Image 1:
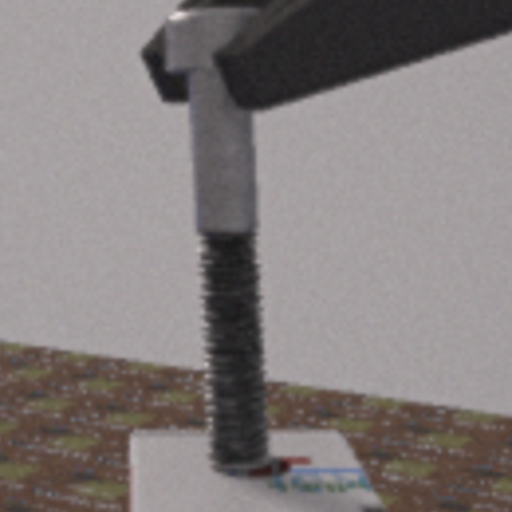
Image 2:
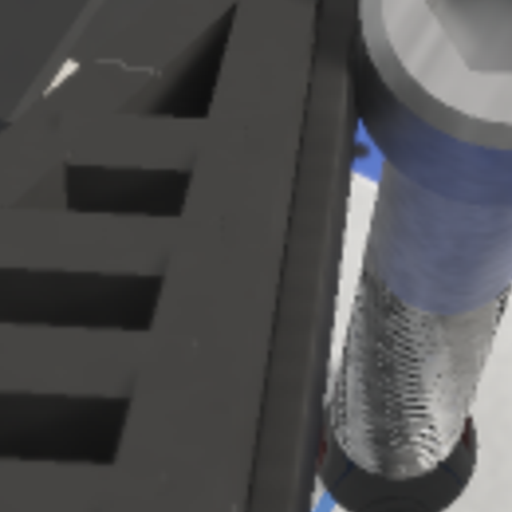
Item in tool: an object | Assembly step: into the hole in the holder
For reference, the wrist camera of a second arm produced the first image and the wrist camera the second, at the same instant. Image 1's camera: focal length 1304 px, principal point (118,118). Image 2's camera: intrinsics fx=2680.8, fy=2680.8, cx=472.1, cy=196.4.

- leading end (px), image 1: (239,463)
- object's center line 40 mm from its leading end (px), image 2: (508,19)
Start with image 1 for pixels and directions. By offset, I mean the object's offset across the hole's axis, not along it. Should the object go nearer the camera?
No
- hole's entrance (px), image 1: (250,465)
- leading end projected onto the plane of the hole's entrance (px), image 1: (239,467)
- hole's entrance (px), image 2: (395,447)
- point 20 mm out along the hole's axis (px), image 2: (389,288)
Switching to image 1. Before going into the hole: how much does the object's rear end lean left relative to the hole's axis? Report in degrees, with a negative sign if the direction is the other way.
+3
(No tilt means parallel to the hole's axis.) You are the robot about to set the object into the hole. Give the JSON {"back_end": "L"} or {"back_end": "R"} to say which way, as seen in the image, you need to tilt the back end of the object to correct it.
{"back_end": "R"}
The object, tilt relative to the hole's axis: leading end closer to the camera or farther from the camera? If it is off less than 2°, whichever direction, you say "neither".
closer
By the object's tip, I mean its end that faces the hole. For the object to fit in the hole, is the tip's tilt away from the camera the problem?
No
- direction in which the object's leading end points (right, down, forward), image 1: [0.05, 1.00, -0.02]
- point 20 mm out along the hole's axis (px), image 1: (252,248)
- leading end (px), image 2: (396,418)
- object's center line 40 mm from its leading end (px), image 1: (216,24)
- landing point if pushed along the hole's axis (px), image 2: (396,420)
